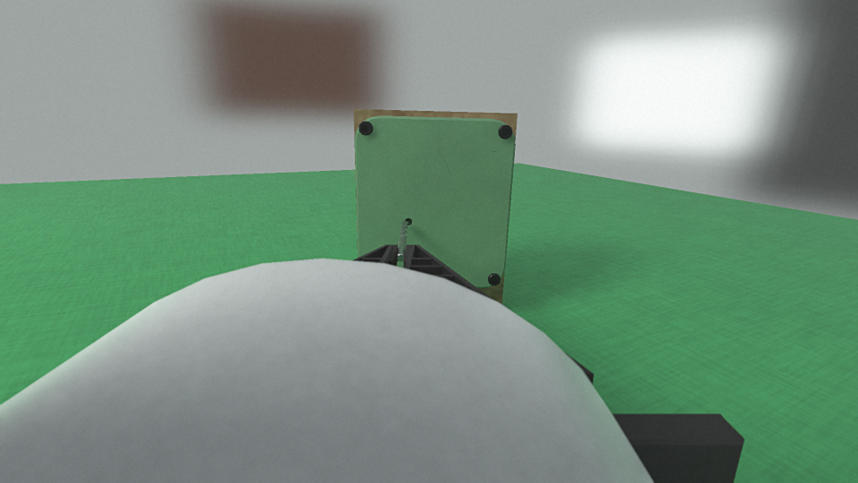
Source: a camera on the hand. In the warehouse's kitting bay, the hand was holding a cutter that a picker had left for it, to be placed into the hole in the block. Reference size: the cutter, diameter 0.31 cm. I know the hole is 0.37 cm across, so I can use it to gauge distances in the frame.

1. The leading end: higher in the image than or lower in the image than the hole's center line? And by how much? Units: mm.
Higher, 1 mm
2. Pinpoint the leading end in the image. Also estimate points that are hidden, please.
[405, 222]
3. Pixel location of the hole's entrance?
[408, 222]
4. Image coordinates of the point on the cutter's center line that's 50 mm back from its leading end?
[400, 256]
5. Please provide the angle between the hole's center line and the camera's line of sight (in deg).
14°
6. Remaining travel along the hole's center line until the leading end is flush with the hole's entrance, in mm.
Can't tell exactly from nearly end-on: roughly 0 to 12 mm. A side view would help.
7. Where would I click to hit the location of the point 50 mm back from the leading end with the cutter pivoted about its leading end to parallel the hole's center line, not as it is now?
[397, 256]
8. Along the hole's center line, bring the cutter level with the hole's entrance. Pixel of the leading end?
[405, 221]
